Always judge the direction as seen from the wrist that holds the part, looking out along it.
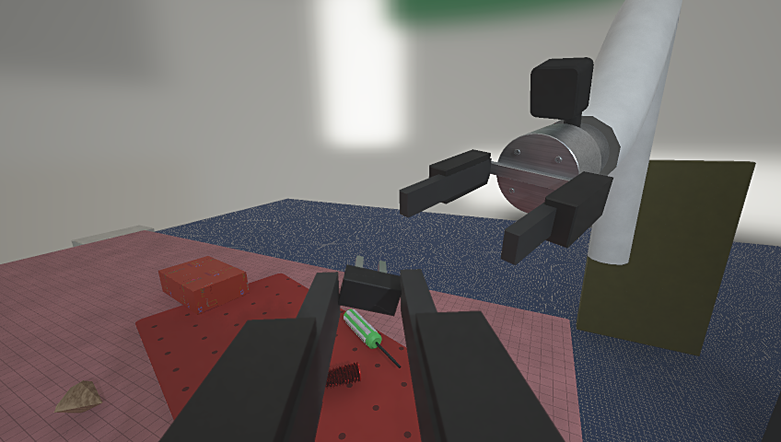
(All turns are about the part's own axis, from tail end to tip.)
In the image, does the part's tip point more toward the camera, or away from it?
away
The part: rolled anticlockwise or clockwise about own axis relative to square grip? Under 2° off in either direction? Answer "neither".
clockwise
